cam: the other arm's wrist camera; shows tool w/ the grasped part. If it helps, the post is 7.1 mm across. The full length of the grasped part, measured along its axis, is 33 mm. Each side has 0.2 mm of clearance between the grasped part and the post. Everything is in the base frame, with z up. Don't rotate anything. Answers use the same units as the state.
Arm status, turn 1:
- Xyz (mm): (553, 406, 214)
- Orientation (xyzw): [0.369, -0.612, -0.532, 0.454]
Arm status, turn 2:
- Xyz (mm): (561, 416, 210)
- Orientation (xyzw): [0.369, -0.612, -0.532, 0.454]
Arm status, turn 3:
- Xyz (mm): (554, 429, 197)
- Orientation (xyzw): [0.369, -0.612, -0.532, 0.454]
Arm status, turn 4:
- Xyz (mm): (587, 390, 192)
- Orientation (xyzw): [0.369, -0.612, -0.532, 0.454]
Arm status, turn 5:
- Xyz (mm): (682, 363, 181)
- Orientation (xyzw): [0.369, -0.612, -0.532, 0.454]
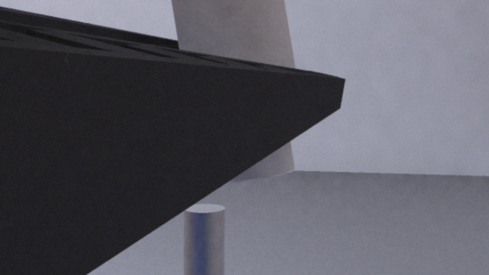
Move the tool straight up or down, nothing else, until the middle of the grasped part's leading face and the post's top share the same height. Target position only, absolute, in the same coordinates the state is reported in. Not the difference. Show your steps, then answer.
Now at (682, 363, 181)
Move by (0, 0, -7)
x: 682 + 0 = 682
y: 363 + 0 = 363
z: 181 - 7 = 174
=> (682, 363, 174)
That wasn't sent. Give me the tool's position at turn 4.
(587, 390, 192)
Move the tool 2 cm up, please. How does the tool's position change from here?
(0, 0, 20)
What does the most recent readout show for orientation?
[0.369, -0.612, -0.532, 0.454]
